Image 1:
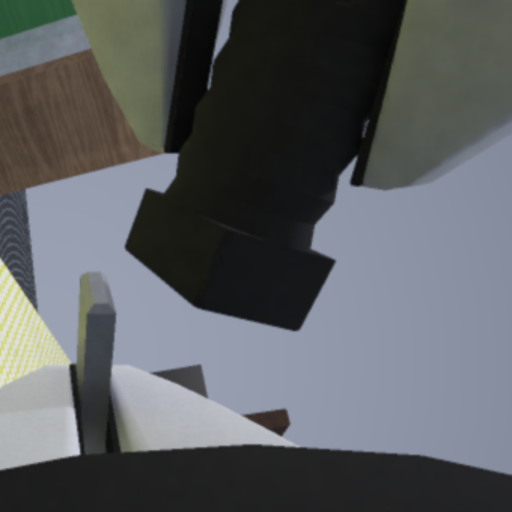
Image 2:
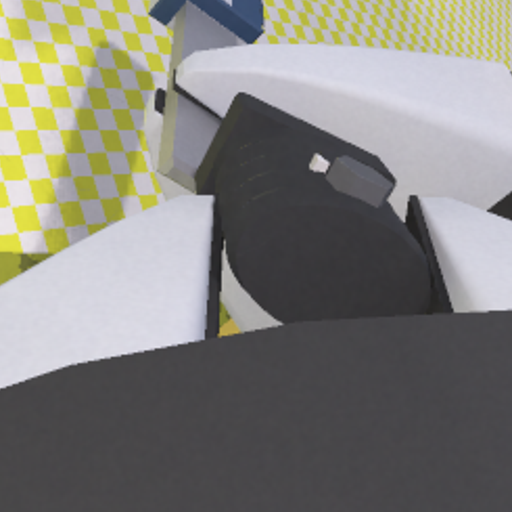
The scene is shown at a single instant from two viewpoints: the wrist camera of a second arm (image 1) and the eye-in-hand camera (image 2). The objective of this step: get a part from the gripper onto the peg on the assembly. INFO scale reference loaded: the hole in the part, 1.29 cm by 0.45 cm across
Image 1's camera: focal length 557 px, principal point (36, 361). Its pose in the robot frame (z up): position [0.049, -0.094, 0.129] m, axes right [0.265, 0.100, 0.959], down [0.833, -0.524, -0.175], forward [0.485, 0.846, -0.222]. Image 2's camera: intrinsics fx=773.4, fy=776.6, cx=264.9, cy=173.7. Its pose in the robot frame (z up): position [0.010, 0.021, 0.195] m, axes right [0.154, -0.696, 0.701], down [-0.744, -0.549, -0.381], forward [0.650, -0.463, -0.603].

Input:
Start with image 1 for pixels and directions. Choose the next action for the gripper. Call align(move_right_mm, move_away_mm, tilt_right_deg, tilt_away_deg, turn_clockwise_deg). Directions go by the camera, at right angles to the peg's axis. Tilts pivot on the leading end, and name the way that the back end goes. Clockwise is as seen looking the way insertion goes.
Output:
align(-13.0, 3.4, -15, -11, 11)

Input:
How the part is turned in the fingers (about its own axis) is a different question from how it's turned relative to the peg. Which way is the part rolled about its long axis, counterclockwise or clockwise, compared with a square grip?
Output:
clockwise

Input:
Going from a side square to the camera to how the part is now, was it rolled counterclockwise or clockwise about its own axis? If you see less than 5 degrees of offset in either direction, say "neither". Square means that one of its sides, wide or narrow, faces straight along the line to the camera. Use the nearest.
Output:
counterclockwise
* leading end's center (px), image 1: (201, 286)
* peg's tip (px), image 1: (97, 286)
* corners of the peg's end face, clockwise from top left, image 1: (87, 271), (100, 271), (108, 303), (93, 303)
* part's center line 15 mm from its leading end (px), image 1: (256, 161)
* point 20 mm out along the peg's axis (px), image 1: (107, 126)
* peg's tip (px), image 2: (199, 188)
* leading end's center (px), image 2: (288, 168)
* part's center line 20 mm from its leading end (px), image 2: (315, 230)
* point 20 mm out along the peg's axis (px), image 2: (194, 292)
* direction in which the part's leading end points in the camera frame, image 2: [-0.12, -0.35, 0.93]
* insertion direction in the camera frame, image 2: [-0.04, -0.62, 0.79]
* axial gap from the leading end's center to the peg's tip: 2.8 mm
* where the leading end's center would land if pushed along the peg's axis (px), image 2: (286, 156)
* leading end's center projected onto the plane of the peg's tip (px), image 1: (198, 306)
